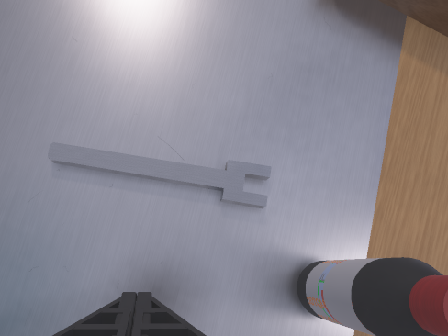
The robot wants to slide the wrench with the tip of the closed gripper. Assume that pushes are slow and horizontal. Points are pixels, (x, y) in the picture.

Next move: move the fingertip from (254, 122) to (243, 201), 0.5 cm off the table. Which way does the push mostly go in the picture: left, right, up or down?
down

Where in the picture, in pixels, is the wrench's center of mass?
(166, 171)

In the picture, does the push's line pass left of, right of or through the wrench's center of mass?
Right of it

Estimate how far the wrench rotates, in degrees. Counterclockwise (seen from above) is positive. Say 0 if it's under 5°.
-20
